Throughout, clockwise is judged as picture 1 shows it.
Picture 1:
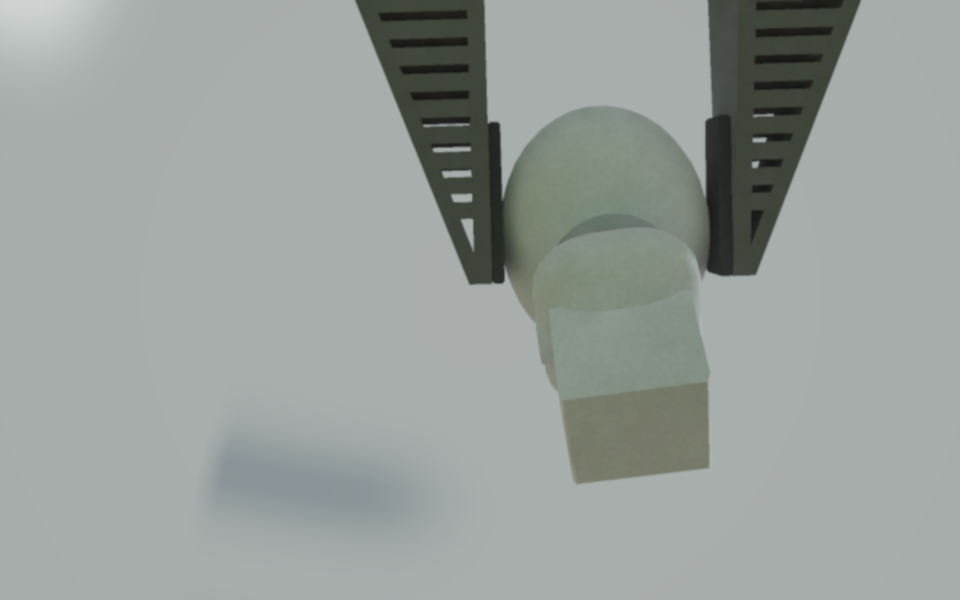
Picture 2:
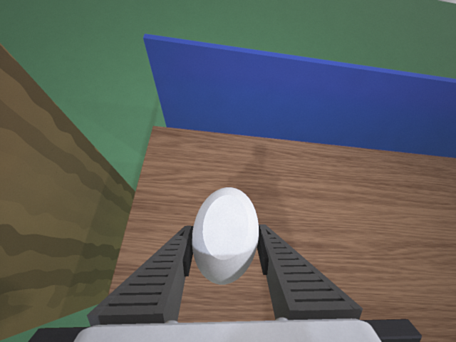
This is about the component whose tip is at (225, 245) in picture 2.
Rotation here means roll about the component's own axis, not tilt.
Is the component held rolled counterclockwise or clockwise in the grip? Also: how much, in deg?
counterclockwise, 8°

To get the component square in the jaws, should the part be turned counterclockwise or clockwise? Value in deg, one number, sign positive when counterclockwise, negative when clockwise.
-8
